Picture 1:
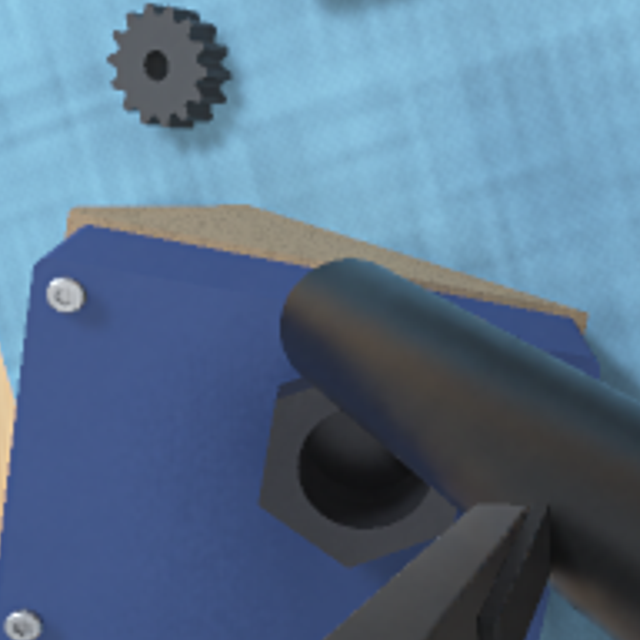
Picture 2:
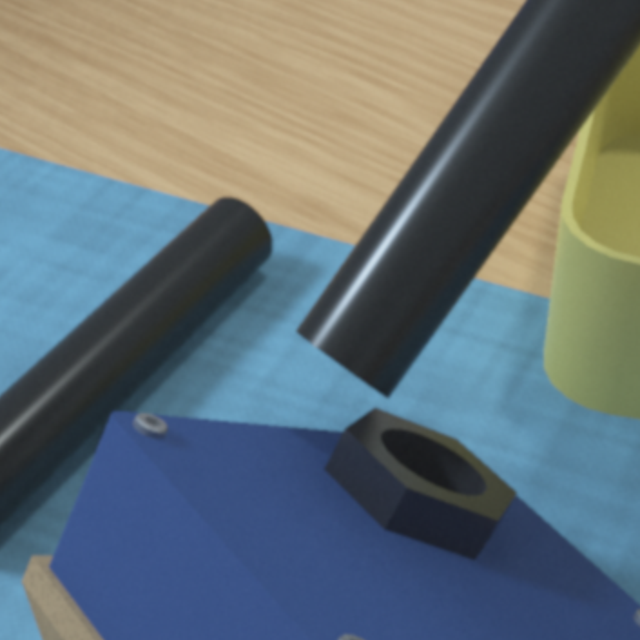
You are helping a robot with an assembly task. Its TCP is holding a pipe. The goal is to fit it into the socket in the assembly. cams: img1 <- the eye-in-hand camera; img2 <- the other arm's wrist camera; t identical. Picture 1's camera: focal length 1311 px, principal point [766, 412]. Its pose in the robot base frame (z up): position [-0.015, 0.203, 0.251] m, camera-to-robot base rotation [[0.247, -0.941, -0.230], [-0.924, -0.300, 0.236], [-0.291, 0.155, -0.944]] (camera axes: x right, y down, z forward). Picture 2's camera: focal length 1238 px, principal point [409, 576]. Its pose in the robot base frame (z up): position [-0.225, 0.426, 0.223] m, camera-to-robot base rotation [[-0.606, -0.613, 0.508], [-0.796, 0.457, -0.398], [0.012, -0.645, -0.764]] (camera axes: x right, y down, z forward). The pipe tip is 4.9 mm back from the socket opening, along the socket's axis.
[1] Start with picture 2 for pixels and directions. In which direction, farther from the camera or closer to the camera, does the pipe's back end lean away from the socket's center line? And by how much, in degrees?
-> 17° farther
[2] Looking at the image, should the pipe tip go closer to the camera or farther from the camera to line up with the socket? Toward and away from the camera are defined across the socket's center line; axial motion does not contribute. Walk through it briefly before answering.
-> Picture 2: tip at [342, 365], socket at [434, 461]
Picture 1: tip at [349, 326], socket at [366, 467]
Let g be the gap along the axis, d the offset away from picture 2's camera, and s the offset to the right in picture 2
s ≈ -24.3 mm
In picture 2 it looks 7.7 mm out along the axis: 0.94 g + 0.33 d + 0.02 s = 7.7
In picture 1 it looks -3.5 mm across the axis (right is positive): 0.86 d + 0.51 s = -3.5
Solving: g = 5.1 mm, d = 10.3 mm
=> closer
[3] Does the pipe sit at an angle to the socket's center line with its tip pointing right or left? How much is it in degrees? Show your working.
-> Tip at [342, 365]
50 mm back along its center line: [493, 150]
If it were straight, that would be at [461, 124]
The difference has a component of 37.6 px right
At about 5.44 px/mm, that's 37.6 / 5.44 = 6.9 mm
Its back end leans asin(6.9 / 50) = 8° that way, so its tip points left
=> 8° left
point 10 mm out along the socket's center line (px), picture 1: [366, 487]
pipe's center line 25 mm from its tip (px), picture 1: [401, 361]
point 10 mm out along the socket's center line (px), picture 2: [458, 417]
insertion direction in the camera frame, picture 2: [-0.45, 0.79, 0.42]
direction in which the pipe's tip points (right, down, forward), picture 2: [-0.59, 0.80, 0.12]
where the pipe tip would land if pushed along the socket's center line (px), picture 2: [331, 386]
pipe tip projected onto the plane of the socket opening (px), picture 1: [350, 319]
